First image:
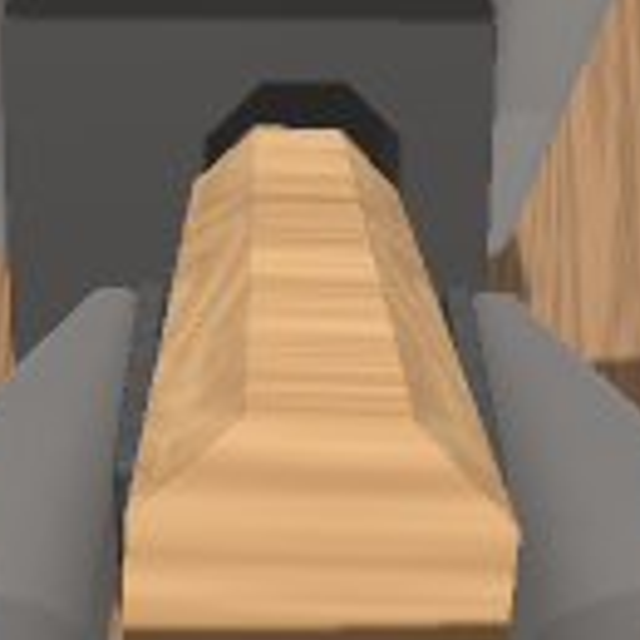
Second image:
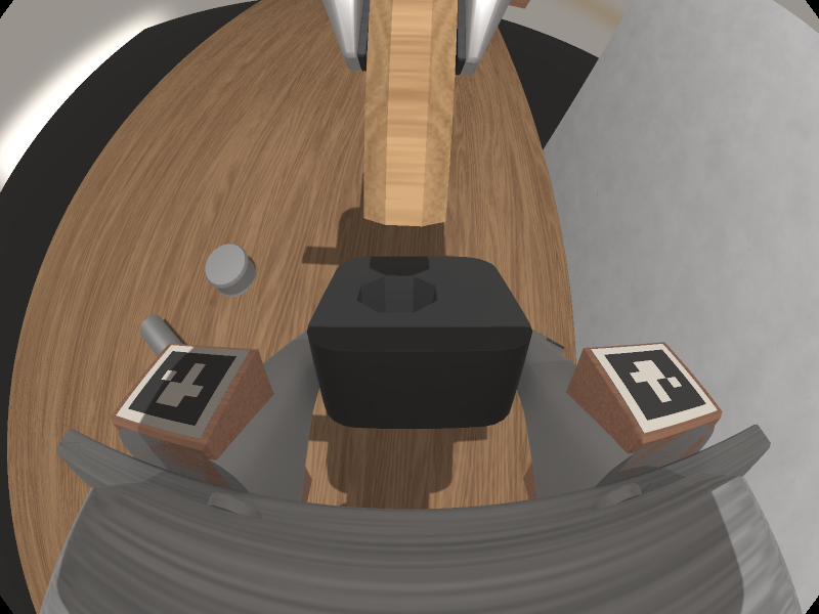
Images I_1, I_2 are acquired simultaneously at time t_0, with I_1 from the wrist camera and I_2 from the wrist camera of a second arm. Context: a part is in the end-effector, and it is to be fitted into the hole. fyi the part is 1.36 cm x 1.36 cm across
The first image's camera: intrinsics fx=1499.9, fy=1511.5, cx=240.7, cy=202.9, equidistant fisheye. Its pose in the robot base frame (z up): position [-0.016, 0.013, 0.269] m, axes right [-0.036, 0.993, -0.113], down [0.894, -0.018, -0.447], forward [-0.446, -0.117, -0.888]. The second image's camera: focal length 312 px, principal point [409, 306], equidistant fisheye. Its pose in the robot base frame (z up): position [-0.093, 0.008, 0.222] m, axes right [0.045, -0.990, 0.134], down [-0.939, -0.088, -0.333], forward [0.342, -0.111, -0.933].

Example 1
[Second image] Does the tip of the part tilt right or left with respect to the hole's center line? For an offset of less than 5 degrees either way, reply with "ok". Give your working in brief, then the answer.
Tip at [405, 215]
30 mm back along its center line: [412, 46]
If it were straight, that would be at [405, 47]
The difference has a component of 7.1 px right
At about 6.19 px/mm, that's 7.1 / 6.19 = 1.1 mm
Its back end leans asin(1.1 / 30) = 2° that way, so its tip points left
So: ok
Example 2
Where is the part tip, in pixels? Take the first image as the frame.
[293, 228]
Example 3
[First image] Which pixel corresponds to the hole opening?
[303, 178]
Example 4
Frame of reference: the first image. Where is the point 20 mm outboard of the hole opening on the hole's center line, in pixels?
[322, 248]
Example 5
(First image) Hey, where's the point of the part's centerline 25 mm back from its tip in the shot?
[302, 351]
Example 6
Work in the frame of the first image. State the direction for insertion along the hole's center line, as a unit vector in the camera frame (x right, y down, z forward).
[-0.02, -0.24, 0.97]
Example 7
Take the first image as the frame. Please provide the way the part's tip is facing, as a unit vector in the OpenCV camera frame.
[0.02, -0.23, 0.97]
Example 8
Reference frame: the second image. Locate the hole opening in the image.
[397, 292]
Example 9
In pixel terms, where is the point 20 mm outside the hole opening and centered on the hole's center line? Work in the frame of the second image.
[396, 188]
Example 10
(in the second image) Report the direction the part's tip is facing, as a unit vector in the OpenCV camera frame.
[-0.04, 0.87, 0.50]
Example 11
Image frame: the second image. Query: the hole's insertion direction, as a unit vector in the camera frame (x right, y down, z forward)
[0.00, 0.87, 0.50]
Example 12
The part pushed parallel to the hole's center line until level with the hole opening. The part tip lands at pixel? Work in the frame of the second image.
[405, 292]
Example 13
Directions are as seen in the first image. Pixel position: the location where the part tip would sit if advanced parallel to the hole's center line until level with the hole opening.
[282, 177]
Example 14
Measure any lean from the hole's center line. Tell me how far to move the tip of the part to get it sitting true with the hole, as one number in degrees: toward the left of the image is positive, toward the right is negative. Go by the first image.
2°
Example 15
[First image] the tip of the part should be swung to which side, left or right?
left
